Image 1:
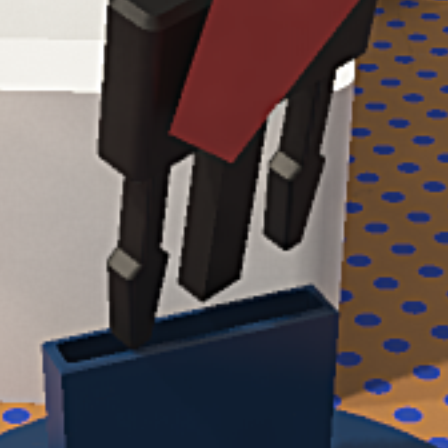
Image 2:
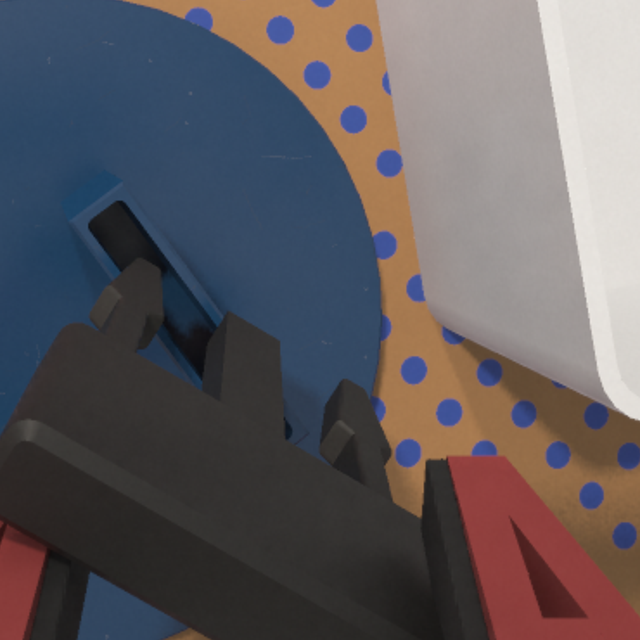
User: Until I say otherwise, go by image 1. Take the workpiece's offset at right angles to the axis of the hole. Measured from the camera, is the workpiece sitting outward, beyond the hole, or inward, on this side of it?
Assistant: Outward

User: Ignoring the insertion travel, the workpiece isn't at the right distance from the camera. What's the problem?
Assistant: It's too far from the camera.

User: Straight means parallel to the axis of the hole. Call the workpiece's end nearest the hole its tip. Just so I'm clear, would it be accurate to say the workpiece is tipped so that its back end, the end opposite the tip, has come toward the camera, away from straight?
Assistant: Yes

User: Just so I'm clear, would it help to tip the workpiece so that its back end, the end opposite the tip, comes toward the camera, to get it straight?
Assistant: No

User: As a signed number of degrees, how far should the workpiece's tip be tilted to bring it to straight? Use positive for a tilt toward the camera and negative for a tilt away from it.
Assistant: +14°

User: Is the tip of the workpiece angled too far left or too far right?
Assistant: Too far left

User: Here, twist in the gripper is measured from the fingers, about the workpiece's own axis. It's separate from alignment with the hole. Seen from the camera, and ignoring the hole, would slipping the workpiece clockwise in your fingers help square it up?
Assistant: No

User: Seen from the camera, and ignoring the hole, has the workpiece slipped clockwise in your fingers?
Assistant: Yes

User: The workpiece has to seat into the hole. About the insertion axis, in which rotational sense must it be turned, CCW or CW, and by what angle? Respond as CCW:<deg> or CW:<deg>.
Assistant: CW:23

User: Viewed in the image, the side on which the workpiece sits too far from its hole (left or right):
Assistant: Right

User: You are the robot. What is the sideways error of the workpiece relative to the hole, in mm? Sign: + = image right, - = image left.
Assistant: +2.1 mm

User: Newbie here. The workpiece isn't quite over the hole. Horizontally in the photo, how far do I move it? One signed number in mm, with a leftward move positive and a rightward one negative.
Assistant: +2.1 mm
